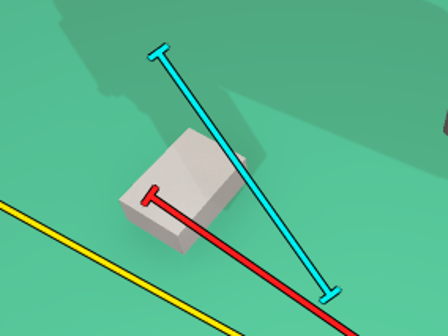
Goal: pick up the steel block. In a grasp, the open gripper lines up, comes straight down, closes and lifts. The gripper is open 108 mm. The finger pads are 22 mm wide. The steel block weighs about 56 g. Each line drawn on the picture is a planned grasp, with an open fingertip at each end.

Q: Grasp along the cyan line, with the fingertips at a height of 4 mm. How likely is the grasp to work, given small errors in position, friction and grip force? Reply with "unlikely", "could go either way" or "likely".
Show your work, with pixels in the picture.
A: Open fingertips: [158, 52] and [330, 295]
Way in: clear.
The fingers overlap it by 7 mm from their tips.
Width at the pads: 24 mm
Once gripped, the pads press on it about 10° from head-on.
Weight: about 56 g
Center of mass: [186, 188], 12 mm horizontally from the middle of where it's gripped
The pads can hold that.
Answer: likely
